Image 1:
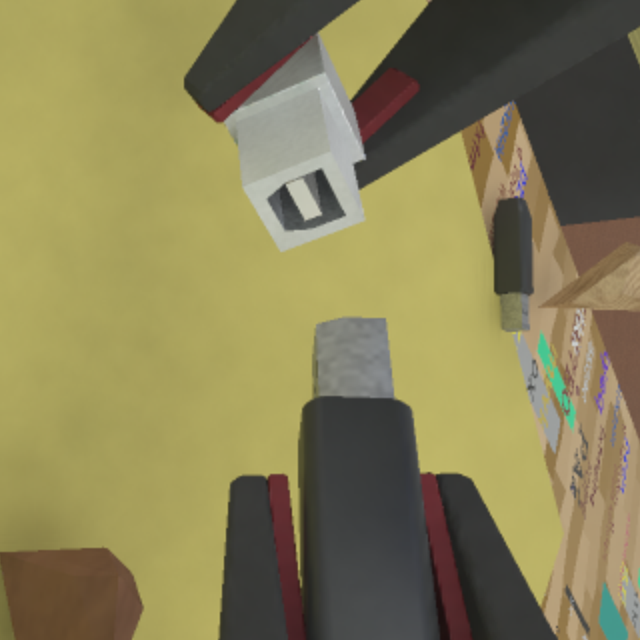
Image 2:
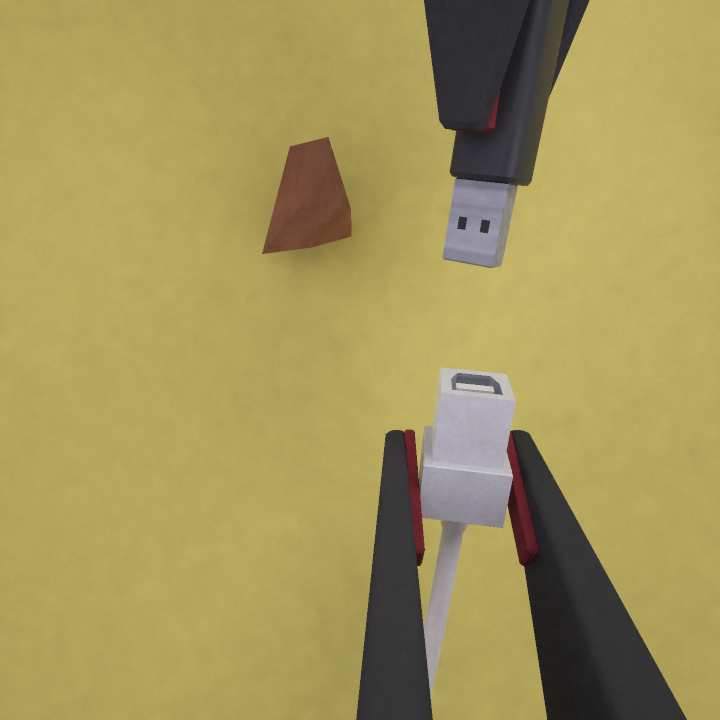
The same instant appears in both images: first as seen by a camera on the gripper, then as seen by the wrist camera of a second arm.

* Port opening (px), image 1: (304, 204)
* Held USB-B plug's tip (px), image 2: (475, 262)
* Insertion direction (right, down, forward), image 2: [-0.06, 0.93, 0.37]

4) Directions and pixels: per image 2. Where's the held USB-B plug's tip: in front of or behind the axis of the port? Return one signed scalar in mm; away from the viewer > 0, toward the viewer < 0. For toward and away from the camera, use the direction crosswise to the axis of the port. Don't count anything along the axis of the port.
-1.8

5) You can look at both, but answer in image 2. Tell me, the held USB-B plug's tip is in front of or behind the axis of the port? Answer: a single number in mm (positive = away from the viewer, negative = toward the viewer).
-1.8

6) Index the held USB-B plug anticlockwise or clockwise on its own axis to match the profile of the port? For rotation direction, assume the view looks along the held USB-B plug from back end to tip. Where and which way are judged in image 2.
Anticlockwise
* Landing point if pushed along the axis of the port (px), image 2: (458, 384)
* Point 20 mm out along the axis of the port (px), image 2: (493, 267)

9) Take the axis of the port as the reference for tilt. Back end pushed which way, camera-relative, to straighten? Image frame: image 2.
Toward the camera.

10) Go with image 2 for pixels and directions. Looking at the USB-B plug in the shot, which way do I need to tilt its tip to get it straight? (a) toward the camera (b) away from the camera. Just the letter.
b
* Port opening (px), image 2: (475, 383)

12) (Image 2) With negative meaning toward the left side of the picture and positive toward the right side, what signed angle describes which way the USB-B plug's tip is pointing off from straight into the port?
-2°

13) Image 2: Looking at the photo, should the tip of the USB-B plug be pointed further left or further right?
It should be pointed further right.
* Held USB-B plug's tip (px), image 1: (347, 341)
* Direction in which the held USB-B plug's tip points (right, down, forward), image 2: [-0.12, 0.94, 0.31]
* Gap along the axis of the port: 20.8 mm
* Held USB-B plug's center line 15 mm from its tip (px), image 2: (494, 159)
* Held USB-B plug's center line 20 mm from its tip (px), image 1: (357, 491)
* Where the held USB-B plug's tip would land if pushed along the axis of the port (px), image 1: (325, 216)
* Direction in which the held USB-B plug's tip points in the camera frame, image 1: [0.07, -0.72, 0.69]

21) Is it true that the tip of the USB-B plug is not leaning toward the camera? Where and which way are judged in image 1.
Yes

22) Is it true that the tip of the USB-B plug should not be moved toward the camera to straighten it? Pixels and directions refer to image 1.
No
